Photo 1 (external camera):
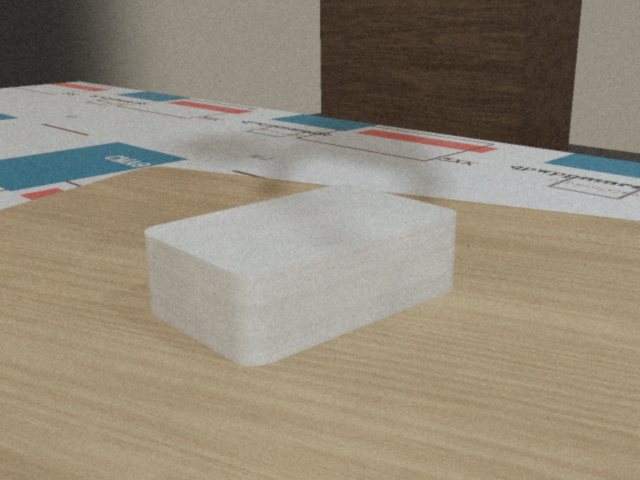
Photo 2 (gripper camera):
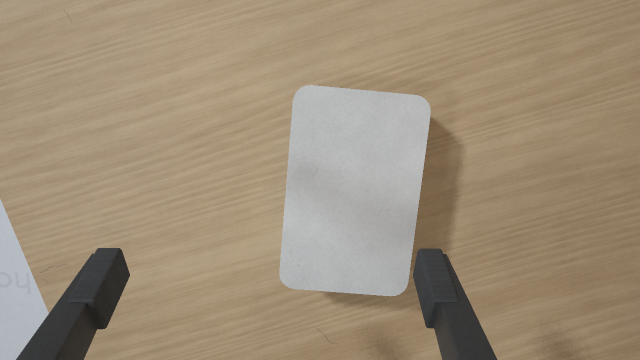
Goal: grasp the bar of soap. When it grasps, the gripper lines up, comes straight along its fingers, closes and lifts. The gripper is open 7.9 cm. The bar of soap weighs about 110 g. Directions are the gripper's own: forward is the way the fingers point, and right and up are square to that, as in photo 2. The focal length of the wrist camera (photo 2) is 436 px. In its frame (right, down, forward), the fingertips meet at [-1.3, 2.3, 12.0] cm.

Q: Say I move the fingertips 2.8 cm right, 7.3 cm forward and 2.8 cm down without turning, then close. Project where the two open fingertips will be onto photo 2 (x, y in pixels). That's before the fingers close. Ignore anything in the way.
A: [260, 187] and [435, 188]

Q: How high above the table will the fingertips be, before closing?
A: 1.9 cm

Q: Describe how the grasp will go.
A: It's held firmly, and lifts cleanly.

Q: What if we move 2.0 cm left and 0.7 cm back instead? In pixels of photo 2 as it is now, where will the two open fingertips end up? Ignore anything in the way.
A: [39, 282] and [345, 282]

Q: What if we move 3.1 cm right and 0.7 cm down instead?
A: [242, 278] and [518, 278]

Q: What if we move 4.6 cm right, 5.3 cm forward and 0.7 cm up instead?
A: [299, 141] and [512, 143]

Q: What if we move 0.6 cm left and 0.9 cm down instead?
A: [114, 285] and [390, 285]

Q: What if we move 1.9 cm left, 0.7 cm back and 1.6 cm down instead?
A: [63, 320] and [345, 320]

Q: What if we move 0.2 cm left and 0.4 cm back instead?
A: [116, 271] and [411, 272]
